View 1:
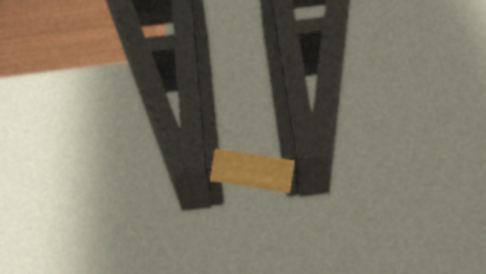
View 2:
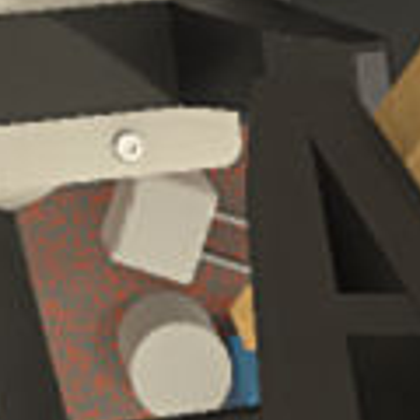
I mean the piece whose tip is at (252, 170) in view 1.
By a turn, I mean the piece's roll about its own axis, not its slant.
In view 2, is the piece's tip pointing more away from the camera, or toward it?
Away

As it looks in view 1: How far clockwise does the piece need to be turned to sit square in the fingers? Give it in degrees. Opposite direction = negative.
-16
